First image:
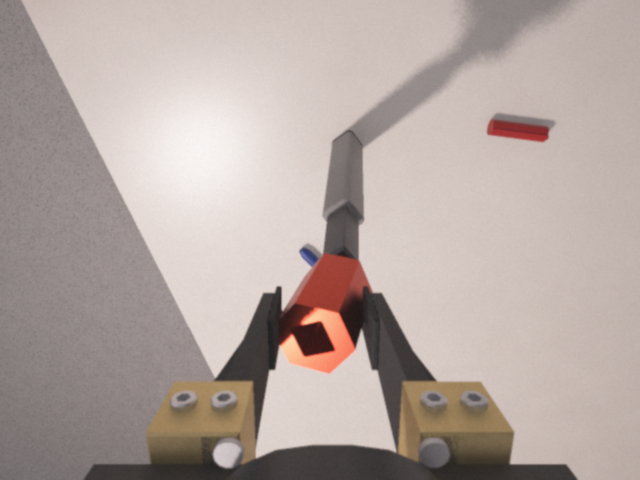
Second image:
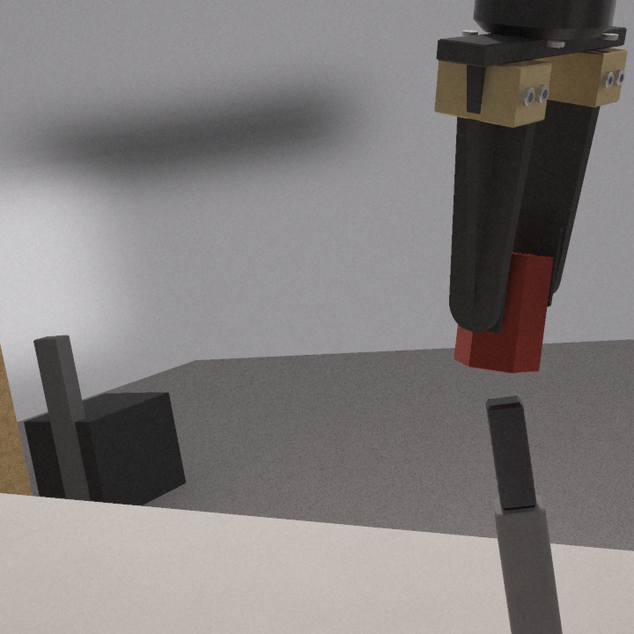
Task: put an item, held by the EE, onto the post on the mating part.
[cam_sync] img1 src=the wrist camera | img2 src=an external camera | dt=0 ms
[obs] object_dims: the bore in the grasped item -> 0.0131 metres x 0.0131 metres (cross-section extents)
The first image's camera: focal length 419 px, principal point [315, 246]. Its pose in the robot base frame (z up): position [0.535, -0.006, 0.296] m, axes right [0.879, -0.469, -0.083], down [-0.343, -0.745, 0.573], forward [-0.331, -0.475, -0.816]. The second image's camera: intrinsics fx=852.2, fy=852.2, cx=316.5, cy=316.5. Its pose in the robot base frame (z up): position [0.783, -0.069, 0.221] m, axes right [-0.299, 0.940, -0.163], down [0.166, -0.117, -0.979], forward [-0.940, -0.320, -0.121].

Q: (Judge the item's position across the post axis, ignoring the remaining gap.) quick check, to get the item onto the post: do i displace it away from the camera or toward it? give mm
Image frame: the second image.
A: toward the camera, 1 mm

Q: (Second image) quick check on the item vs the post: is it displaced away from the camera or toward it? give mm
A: away from the camera, 1 mm

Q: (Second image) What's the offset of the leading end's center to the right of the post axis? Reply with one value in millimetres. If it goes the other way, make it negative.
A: -1

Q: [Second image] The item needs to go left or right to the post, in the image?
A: Right

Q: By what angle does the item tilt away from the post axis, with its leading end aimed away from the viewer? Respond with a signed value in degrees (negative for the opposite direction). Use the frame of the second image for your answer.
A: -3

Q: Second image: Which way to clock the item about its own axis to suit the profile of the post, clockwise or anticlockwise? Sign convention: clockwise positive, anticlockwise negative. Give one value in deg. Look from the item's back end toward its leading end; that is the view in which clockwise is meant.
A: -11

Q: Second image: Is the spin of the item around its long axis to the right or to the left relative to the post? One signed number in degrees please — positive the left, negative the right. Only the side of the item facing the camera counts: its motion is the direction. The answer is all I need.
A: 11
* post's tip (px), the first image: [340, 262]
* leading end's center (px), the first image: [338, 283]
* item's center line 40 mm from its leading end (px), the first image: [313, 338]
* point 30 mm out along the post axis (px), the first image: [338, 308]
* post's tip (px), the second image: [503, 400]
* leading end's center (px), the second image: [495, 365]
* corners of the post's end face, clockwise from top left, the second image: [487, 398], [516, 395], [519, 402], [489, 406]
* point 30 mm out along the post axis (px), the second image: [491, 319]
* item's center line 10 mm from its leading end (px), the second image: [498, 338]
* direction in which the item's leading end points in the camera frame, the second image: [-0.09, 0.99, 0.11]
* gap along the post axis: 13 mm
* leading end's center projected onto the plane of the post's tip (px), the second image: [500, 400]
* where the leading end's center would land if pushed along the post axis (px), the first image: [339, 265]

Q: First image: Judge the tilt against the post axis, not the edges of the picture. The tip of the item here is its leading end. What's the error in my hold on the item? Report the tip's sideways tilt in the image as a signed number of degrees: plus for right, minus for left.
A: 11°

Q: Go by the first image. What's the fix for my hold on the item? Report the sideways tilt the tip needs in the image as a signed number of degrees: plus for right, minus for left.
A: -11°
